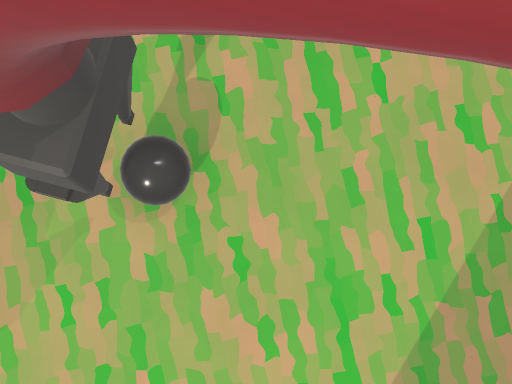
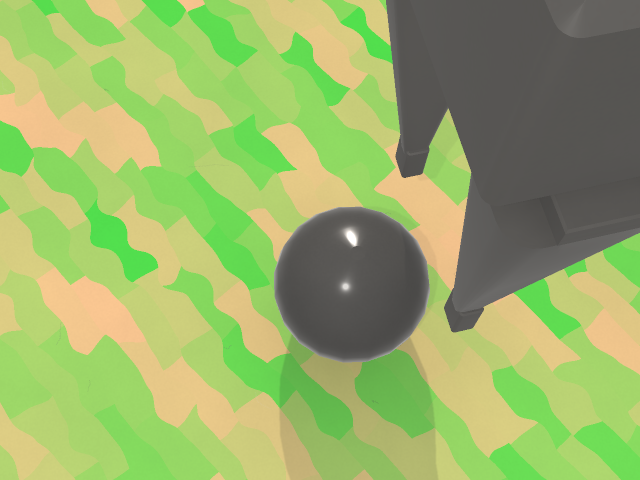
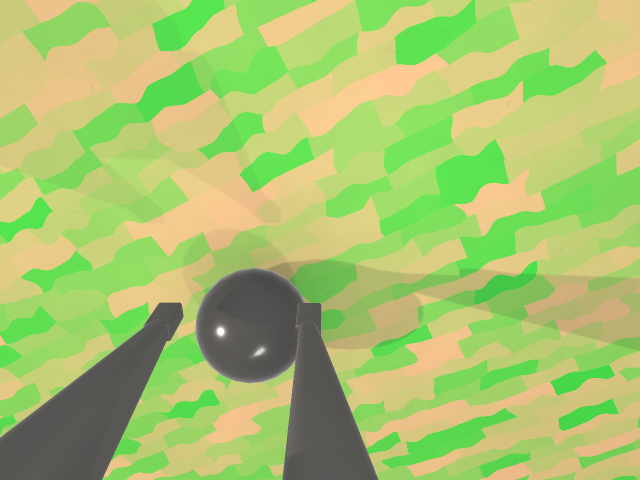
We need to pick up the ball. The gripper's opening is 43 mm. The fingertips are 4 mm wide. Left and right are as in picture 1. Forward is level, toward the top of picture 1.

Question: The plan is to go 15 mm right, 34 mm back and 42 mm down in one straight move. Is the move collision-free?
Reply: No
